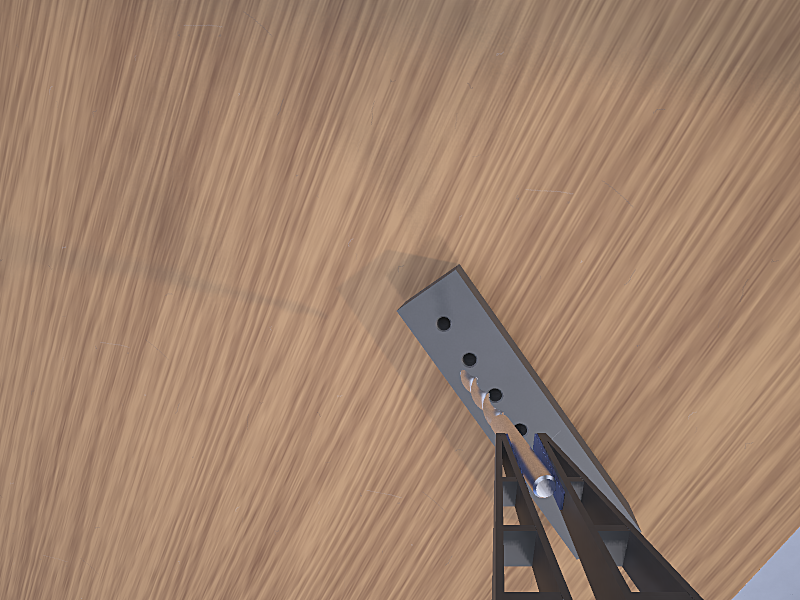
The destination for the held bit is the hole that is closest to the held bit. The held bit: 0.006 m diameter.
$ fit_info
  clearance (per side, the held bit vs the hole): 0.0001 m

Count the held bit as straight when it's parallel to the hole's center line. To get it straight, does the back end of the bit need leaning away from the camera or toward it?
Away from the camera
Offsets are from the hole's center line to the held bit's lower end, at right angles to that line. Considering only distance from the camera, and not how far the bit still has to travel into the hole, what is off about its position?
It is too close to the camera
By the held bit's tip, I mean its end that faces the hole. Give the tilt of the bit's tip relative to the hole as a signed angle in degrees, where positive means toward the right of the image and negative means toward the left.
-18°
